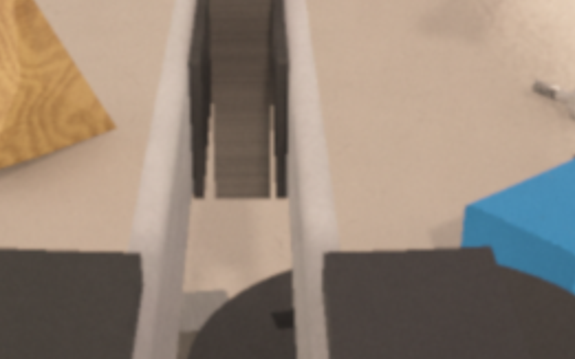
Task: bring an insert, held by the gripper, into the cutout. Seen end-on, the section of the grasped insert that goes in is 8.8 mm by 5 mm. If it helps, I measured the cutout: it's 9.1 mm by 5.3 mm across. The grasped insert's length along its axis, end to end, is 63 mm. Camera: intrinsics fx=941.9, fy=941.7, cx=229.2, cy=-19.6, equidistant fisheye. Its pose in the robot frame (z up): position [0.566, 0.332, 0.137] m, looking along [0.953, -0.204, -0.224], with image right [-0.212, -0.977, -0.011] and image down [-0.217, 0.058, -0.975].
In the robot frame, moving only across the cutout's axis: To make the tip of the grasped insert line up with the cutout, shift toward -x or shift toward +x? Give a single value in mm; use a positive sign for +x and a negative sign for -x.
-5.2

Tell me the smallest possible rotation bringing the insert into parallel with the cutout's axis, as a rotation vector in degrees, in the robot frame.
[2, 7, 0]

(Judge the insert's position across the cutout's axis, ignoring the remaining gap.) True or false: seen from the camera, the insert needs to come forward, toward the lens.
True

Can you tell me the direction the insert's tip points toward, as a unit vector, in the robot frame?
[0.13, -0.03, -0.99]

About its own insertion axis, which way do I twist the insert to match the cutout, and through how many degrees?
Counterclockwise, through 13 degrees.

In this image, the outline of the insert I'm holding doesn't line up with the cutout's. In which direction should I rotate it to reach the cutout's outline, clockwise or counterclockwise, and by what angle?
Counterclockwise, 13°.

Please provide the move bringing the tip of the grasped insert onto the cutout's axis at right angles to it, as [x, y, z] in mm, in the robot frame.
[-5.2, -8.5, 0.0]

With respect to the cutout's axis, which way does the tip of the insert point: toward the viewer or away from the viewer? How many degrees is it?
Away, 8 degrees

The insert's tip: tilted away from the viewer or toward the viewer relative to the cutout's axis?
Away

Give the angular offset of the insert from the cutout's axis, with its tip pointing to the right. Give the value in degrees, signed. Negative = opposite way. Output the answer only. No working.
0
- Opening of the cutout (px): (300, 317)
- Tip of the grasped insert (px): (242, 190)
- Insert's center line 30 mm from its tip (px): (240, 18)
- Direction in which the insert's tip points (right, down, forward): [0.02, 0.94, 0.35]
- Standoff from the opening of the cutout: 22.3 mm
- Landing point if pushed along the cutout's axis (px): (243, 307)
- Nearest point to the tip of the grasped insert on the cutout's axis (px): (303, 199)
